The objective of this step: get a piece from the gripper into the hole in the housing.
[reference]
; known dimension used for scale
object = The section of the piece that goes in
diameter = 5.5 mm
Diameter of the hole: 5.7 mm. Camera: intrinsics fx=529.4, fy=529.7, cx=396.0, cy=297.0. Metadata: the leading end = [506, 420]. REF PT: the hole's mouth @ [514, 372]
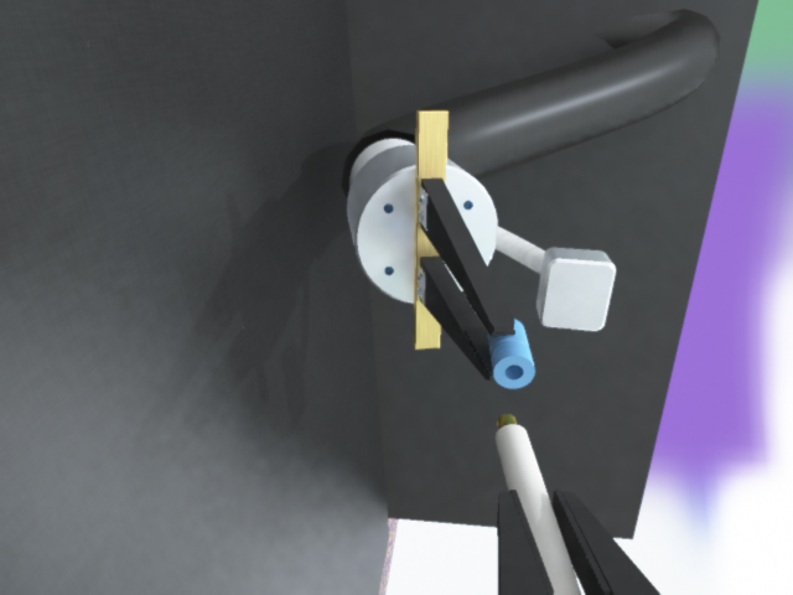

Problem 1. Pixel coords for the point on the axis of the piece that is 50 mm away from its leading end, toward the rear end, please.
[553, 577]
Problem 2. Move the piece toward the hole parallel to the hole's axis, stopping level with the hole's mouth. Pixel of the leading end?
[501, 394]
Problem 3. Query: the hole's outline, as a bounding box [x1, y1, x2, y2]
[504, 365, 523, 379]
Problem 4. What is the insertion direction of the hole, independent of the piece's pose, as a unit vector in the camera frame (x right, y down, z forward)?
[0.07, -0.49, 0.87]
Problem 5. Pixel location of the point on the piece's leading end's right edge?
[515, 418]
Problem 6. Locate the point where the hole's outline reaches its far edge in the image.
[515, 379]
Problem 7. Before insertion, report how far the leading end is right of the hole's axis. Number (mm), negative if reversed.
-5
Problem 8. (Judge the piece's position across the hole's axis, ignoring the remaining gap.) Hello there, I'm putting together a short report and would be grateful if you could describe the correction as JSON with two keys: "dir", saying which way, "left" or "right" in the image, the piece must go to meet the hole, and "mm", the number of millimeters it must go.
{"dir": "right", "mm": 5}
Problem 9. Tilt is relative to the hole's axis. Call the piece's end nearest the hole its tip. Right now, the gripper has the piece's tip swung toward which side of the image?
Left
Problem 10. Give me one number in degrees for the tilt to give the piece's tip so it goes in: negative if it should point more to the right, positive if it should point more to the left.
-5°
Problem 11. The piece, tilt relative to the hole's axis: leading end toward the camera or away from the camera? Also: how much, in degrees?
Away, 1°
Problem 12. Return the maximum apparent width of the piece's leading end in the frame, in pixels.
19 px
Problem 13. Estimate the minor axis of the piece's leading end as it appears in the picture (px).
14 px
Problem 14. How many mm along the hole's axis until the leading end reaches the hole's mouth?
12 mm
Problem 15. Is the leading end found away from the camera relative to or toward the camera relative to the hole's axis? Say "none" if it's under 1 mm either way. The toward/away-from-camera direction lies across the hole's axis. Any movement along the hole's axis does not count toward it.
Away
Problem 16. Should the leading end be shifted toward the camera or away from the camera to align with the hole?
Toward
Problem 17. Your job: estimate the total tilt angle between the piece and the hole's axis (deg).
5°
